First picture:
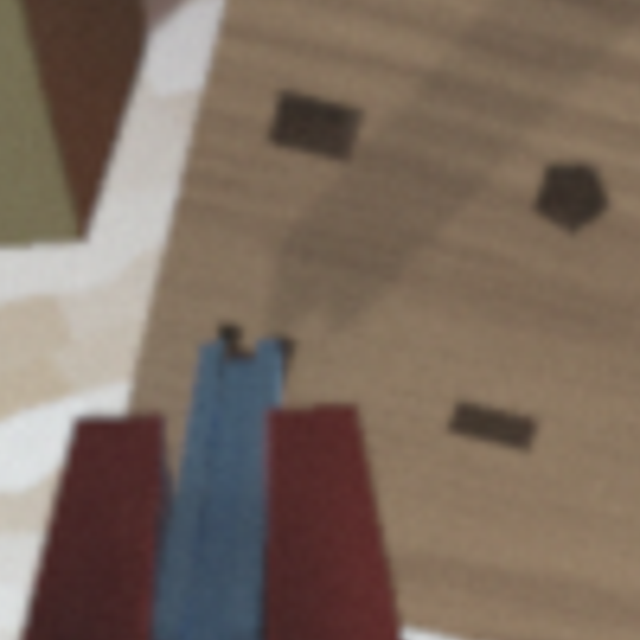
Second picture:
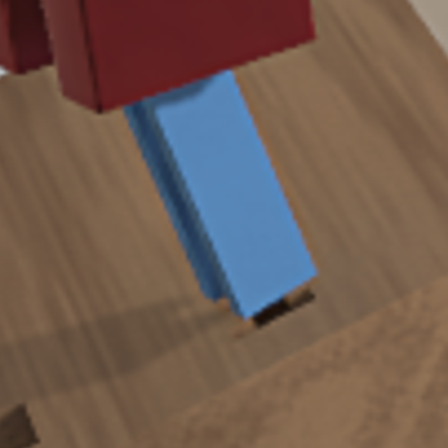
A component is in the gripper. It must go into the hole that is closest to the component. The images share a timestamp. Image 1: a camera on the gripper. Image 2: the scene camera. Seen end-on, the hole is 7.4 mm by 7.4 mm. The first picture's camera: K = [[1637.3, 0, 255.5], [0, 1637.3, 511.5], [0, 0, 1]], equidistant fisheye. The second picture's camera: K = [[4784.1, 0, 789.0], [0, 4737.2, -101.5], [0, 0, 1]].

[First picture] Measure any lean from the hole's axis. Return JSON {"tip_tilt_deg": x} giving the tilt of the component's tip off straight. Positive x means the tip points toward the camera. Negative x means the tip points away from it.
{"tip_tilt_deg": 4}

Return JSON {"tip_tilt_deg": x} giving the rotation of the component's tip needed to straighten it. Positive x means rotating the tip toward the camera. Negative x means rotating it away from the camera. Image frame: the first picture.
{"tip_tilt_deg": -4}

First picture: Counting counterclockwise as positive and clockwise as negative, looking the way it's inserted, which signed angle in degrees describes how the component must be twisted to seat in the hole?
-17°
